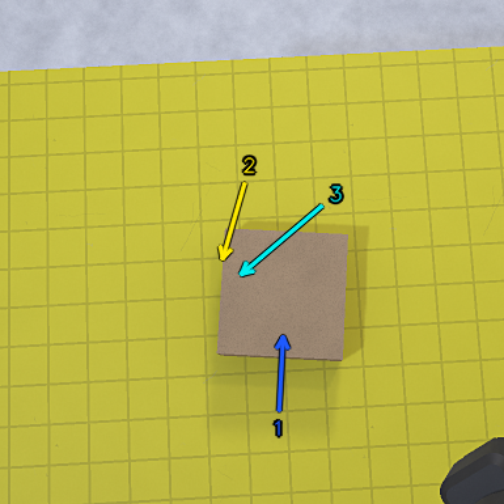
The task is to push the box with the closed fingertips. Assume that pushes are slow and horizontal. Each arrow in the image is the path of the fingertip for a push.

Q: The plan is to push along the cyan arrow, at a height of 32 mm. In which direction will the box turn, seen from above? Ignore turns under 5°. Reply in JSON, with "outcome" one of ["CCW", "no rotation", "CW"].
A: {"outcome": "CCW"}
